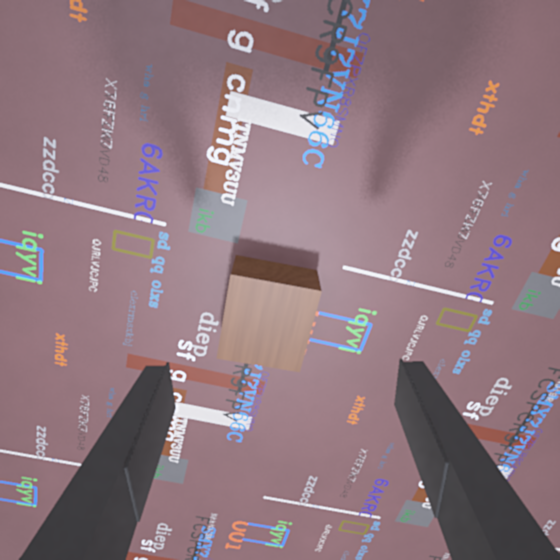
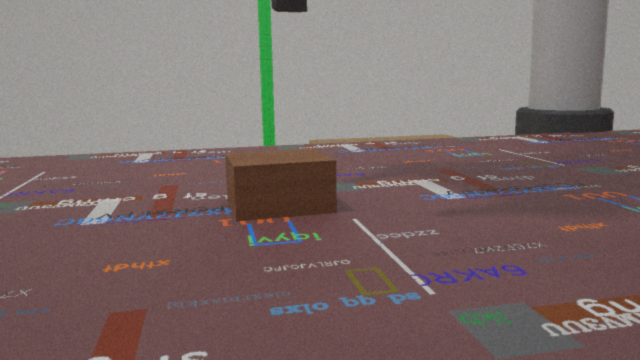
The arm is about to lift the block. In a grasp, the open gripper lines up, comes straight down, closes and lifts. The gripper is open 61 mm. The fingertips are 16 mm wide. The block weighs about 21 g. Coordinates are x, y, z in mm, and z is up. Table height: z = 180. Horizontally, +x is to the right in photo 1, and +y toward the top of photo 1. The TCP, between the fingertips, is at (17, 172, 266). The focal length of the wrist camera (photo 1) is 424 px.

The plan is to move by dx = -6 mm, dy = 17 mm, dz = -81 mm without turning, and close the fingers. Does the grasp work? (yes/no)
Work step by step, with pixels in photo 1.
Open fingertips: (197, 233) and (339, 231)
Their height above the table: 5 mm
Way in: clear.
Between the pads: nothing. They close 4 mm to the side of it.
Answer: no

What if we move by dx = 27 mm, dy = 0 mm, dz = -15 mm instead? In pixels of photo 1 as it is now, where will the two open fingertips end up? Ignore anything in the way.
(271, 354) and (472, 351)

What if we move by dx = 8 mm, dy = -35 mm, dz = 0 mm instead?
(211, 476) and (410, 474)

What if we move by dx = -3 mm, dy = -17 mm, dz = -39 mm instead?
(192, 354) and (356, 351)

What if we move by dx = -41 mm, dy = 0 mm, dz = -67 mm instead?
(110, 282) and (256, 279)
